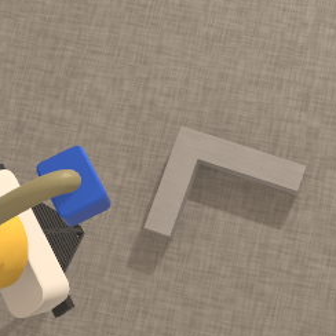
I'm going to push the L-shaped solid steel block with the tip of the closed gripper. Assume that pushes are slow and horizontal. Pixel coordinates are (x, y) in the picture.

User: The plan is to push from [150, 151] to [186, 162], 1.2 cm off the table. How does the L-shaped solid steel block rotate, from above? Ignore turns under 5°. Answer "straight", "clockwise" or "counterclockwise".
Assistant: straight

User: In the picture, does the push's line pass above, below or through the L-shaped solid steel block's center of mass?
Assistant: Through it

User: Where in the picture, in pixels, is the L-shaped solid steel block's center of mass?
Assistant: [214, 173]

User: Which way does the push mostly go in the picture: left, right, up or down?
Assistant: right
